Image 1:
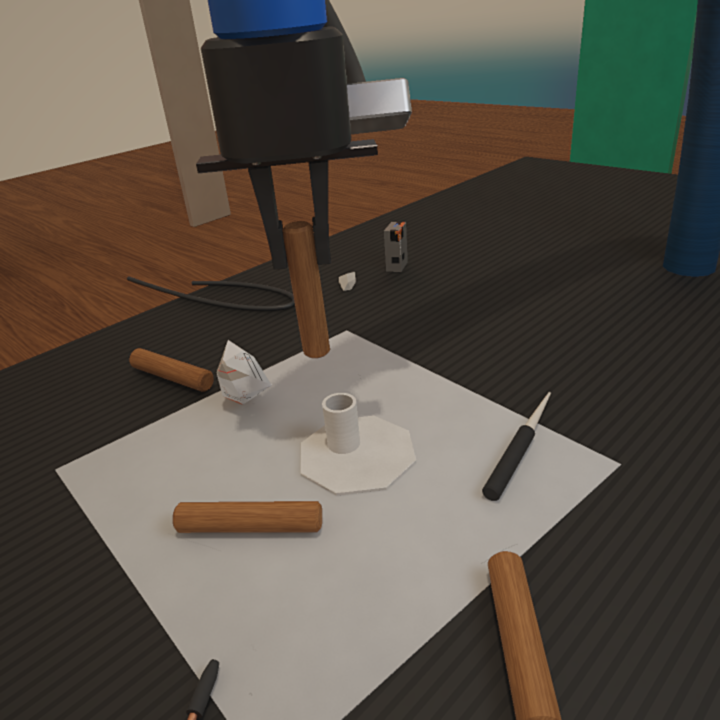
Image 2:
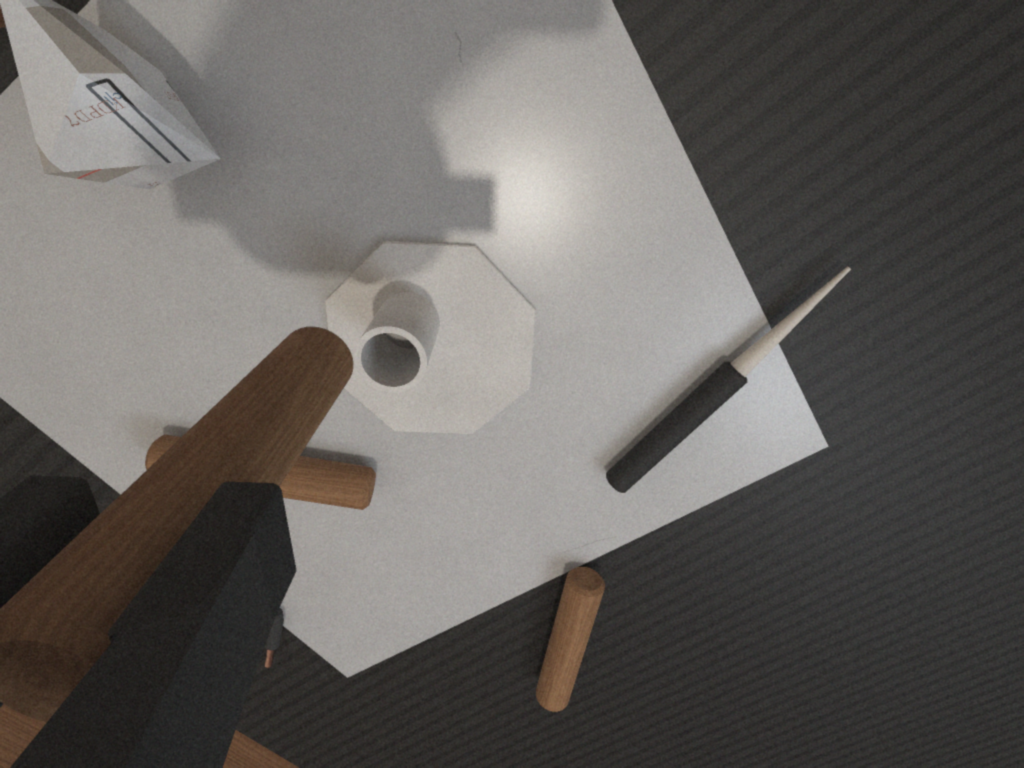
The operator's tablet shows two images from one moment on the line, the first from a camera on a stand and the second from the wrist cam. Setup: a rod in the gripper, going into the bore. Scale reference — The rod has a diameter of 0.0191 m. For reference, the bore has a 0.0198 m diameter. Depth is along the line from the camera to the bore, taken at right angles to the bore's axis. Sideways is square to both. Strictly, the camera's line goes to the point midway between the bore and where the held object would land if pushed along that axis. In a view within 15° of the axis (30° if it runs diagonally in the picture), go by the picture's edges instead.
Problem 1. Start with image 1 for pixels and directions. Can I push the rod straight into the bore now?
Not yet. Shift the rod 11 mm right and 16 mm closer to the camera. Then guide it straight in.
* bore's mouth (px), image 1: (339, 402)
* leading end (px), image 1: (317, 353)
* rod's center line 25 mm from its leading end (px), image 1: (312, 321)
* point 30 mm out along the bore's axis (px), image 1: (334, 366)
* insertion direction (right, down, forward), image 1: [0.08, 0.85, 0.51]
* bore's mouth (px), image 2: (390, 360)
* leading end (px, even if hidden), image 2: (319, 357)
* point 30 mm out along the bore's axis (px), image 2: (370, 403)
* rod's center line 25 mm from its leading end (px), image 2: (282, 402)
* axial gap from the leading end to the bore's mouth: 33 mm
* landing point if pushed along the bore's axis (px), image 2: (352, 315)
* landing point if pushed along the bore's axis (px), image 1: (322, 392)
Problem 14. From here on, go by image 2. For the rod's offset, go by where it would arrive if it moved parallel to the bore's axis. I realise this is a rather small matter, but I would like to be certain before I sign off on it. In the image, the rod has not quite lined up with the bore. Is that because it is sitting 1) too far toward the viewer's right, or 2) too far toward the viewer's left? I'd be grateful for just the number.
2
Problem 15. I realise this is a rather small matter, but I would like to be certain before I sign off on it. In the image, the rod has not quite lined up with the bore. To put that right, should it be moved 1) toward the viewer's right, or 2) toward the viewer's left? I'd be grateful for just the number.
1
